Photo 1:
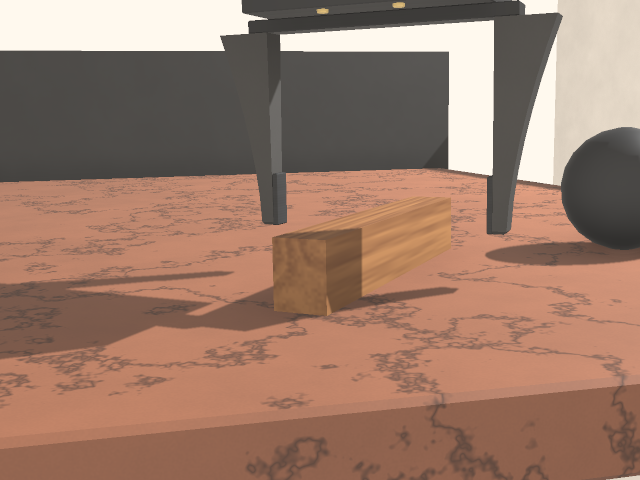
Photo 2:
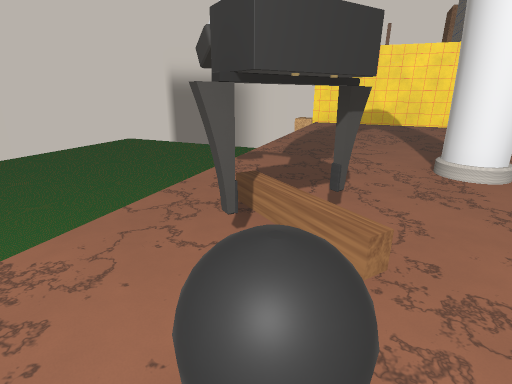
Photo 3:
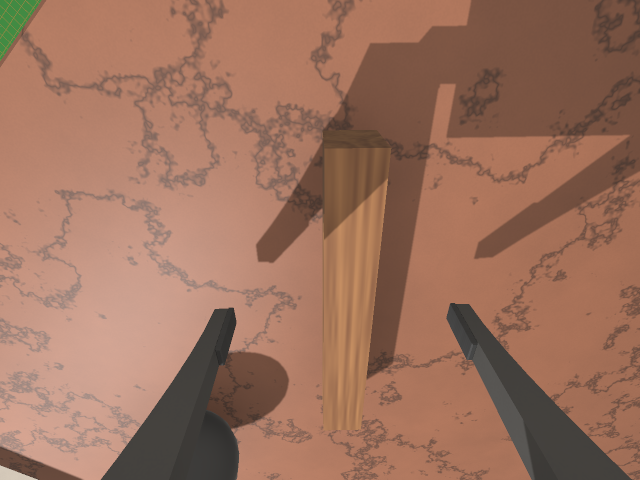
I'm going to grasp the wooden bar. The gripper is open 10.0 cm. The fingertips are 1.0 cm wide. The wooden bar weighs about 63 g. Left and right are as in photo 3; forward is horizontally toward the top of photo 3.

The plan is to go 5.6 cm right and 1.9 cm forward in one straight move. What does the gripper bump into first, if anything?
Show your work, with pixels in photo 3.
Path of the gripper's tip: [341, 312] to [469, 279]
Height above the table: 2.2 cm to 2.2 cm
After 4.4 cm, a finger hits the wooden bar at [324, 307].
Answer: The wooden bar
